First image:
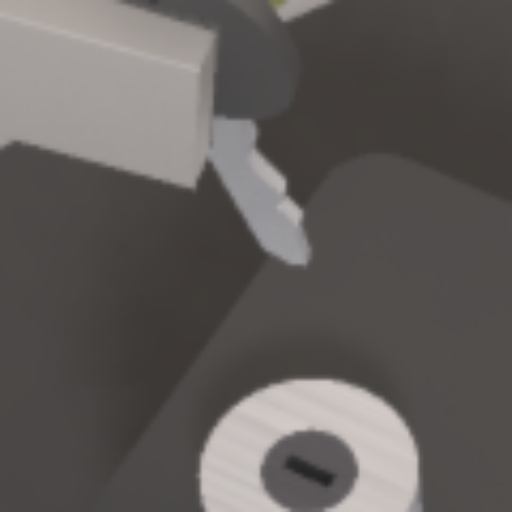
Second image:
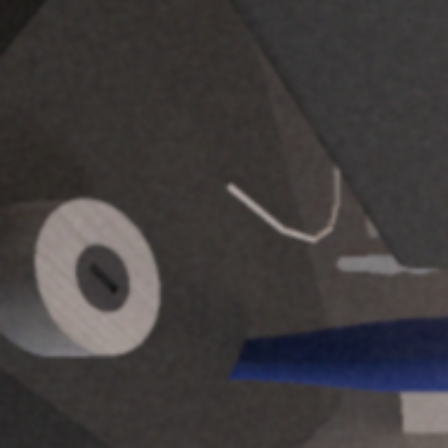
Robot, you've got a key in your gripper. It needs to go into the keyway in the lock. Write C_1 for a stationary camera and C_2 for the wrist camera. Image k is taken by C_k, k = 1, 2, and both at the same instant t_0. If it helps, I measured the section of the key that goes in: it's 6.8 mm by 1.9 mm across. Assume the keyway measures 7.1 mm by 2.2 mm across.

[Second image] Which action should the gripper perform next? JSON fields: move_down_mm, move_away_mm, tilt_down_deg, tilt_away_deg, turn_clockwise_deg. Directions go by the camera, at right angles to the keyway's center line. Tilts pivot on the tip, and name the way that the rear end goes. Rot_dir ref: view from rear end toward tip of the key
{"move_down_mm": 1.0, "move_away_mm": -2.8, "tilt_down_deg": 0, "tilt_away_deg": 13, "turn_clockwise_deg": 13}
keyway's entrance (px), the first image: (309, 471)
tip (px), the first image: (300, 257)
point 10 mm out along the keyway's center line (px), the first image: (303, 432)
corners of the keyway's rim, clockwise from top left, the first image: (290, 454), (336, 475), (328, 488), (281, 466)
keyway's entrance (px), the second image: (103, 278)
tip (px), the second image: (340, 263)
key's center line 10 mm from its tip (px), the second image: (386, 261)
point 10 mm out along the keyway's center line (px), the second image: (151, 276)
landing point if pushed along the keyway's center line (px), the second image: (114, 272)
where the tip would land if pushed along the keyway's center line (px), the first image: (328, 460)
